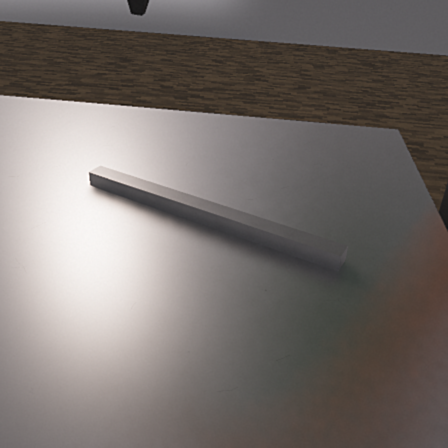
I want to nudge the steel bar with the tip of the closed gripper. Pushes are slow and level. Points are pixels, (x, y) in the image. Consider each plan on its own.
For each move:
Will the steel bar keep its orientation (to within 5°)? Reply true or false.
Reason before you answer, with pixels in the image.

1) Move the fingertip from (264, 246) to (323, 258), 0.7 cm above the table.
Center of mass: (205, 212)
Looking along the push, its line passes 3.5 cm right of the center of mass.
The fingertip meets that side 76° from head-on, so it slides along it, and the force ends up near the center of mass.
Answer: true

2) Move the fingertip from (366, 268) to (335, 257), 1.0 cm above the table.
Center of mass: (205, 212)
Looking along the push, its line passes 0.1 cm left of the center of mass.
That leaves almost no lever to turn it.
Answer: true
